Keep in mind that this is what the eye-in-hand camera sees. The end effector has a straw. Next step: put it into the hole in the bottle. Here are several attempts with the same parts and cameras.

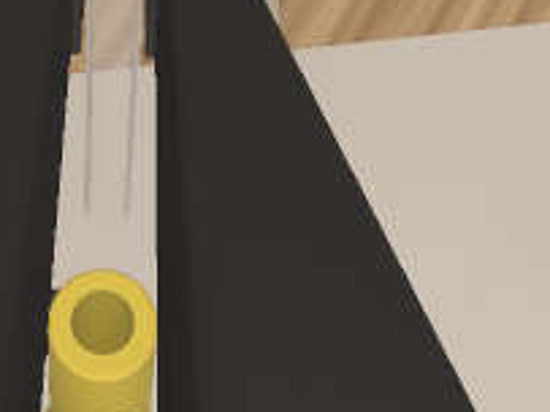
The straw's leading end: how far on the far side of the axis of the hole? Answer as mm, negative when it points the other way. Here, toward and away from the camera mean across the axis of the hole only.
0.0

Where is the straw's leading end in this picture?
(107, 204)

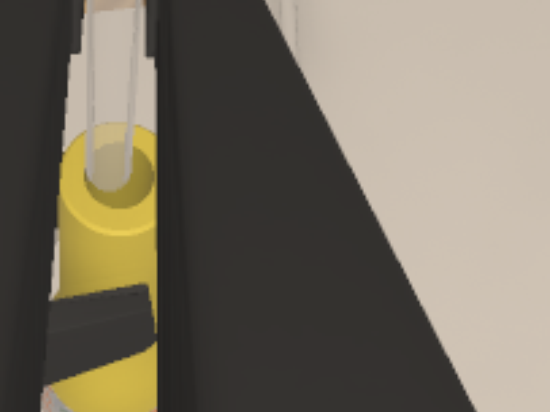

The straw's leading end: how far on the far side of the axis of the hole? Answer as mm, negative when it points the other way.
+0.5

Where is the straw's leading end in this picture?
(108, 168)

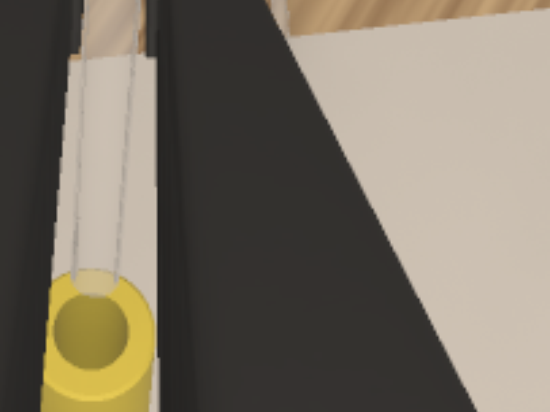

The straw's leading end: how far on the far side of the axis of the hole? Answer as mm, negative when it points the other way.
+3.6

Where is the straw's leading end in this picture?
(95, 275)

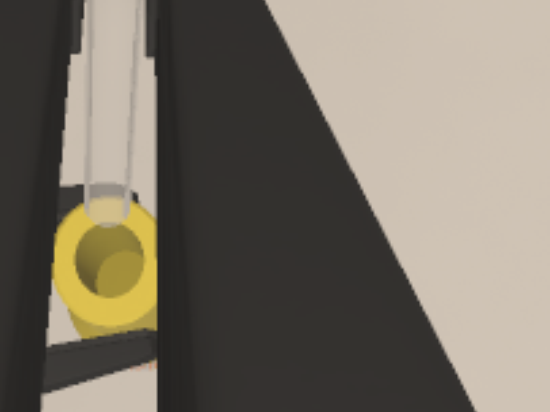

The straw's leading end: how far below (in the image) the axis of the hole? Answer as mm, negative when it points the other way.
-4.5

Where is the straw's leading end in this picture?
(107, 204)

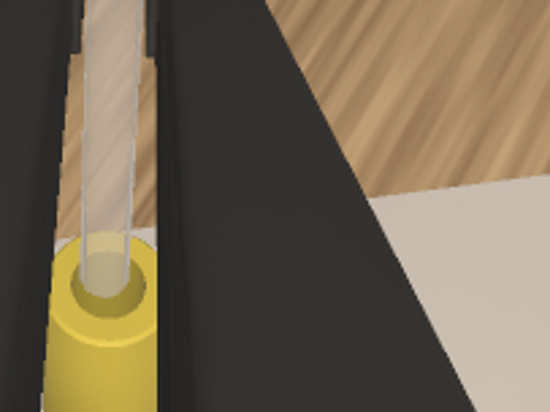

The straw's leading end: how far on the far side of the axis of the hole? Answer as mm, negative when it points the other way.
-0.4

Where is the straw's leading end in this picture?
(104, 275)

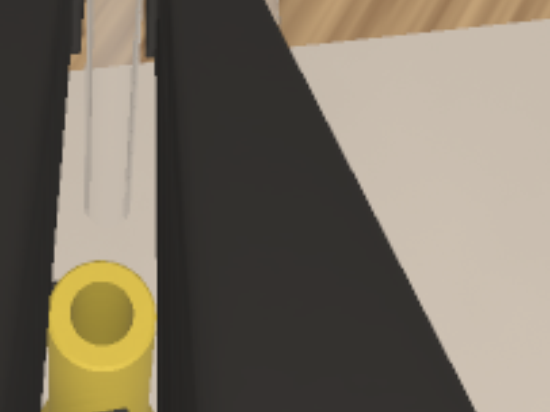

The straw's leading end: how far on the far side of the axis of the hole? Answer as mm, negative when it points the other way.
-1.0

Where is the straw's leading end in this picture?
(107, 204)

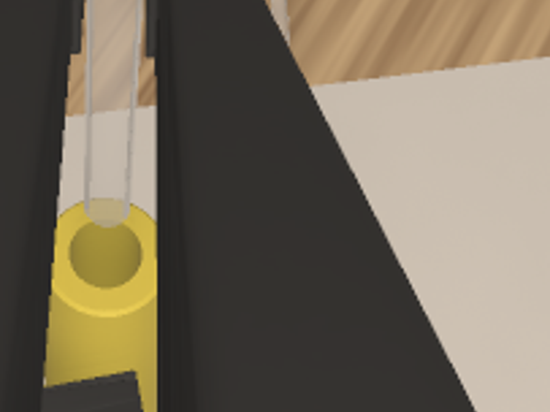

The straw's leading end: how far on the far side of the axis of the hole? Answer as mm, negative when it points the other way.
+4.5

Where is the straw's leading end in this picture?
(107, 204)
